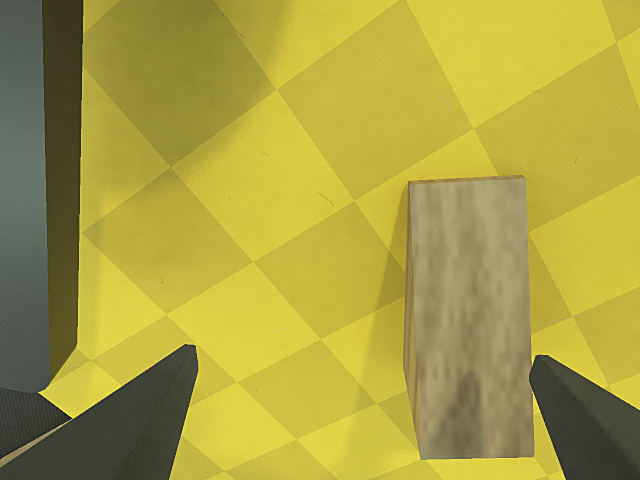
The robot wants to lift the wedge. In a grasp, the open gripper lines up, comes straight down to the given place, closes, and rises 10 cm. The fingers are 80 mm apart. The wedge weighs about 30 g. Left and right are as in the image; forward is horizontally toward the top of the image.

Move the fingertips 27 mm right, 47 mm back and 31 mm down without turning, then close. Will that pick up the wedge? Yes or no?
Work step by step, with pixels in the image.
Open fingertips: [314, 395] and [544, 402]
Their height above the table: 12 mm
Way in: clear.
The fingers overlap it by 26 mm from their tips.
Width at the pads: 32 mm
Once gripped, the pads press on it head-on.
Weight: about 30 g
Center of mass: [462, 333], 28 mm horizontally from the middle of where it's gripped
The pads can hold that.
Answer: Yes
